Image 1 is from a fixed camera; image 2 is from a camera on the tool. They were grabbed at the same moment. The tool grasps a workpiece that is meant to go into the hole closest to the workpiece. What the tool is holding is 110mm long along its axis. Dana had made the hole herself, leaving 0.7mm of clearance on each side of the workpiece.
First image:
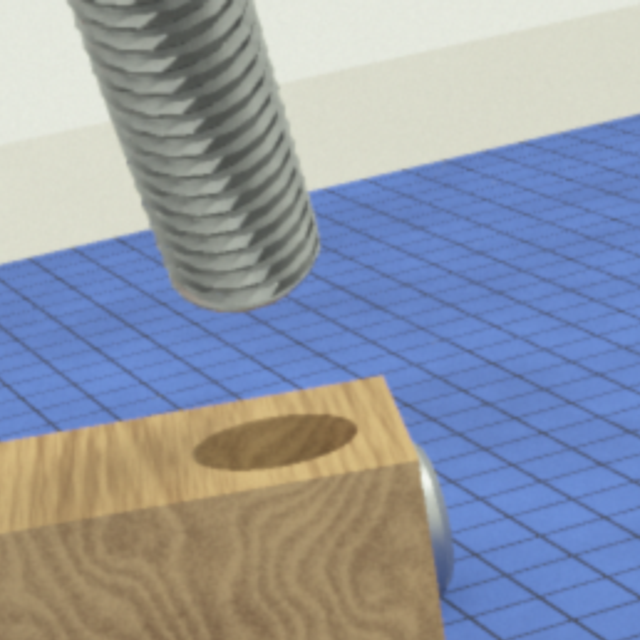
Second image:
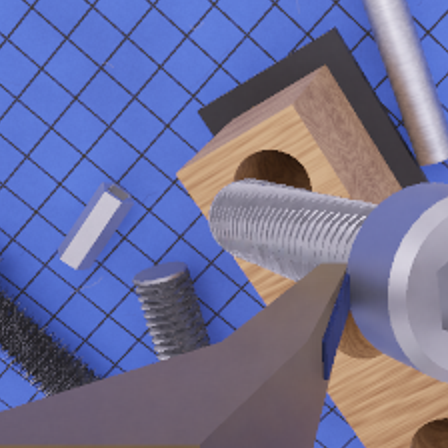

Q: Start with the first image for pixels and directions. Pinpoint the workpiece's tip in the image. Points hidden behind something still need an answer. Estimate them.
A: x=245, y=257
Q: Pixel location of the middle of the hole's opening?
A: x=274, y=441
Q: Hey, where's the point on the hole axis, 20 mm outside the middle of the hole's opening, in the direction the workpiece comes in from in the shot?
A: x=249, y=288
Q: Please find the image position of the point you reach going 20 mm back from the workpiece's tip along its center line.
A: x=207, y=140
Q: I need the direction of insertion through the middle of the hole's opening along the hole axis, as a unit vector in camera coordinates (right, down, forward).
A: [0.14, 0.90, 0.42]
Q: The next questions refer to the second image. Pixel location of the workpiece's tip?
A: x=245, y=217
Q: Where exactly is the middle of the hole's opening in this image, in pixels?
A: x=272, y=188
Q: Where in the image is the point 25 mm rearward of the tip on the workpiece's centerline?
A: x=282, y=228
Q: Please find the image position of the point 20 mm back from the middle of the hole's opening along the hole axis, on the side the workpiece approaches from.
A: x=258, y=209
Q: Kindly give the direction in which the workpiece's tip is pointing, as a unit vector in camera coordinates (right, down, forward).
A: [-0.51, -0.15, 0.85]
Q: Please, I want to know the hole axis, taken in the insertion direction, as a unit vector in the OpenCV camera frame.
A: [0.00, -0.35, 0.94]
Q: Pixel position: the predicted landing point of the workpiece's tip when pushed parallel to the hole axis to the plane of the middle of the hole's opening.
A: x=262, y=192
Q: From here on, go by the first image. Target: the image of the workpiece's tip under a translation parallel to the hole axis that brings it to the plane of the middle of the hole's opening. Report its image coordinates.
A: x=275, y=434
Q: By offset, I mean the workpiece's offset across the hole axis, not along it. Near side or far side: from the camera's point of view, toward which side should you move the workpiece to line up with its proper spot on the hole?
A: Near side
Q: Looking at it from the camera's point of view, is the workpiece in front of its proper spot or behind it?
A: behind
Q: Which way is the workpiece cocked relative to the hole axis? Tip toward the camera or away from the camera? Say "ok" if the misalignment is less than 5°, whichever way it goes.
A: away
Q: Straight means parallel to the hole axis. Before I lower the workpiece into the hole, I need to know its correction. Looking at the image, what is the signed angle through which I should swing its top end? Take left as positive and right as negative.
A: -6°
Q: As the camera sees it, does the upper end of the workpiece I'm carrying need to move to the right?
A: Yes
